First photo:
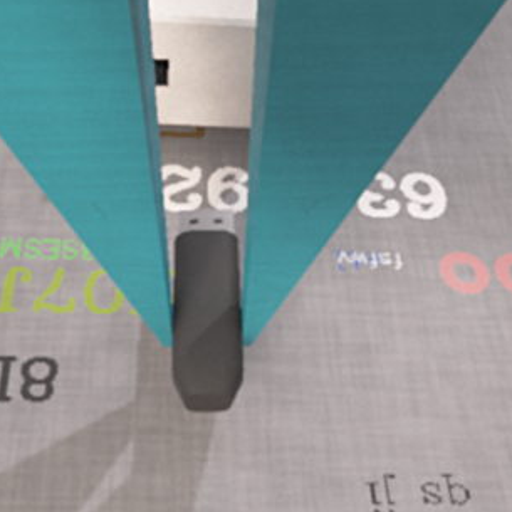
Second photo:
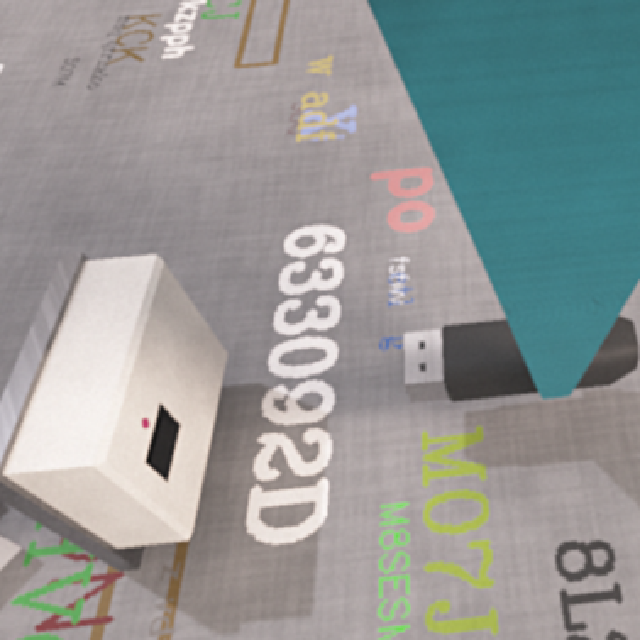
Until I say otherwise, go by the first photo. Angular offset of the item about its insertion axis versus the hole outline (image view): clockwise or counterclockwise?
counterclockwise

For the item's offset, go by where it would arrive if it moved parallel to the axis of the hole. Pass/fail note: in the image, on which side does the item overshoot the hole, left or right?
Right

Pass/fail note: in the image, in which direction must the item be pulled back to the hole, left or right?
Left

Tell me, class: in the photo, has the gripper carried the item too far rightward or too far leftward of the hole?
It has carried it too far rightward.

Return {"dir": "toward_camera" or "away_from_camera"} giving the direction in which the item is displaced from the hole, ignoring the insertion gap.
{"dir": "away_from_camera"}

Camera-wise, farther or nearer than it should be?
Farther
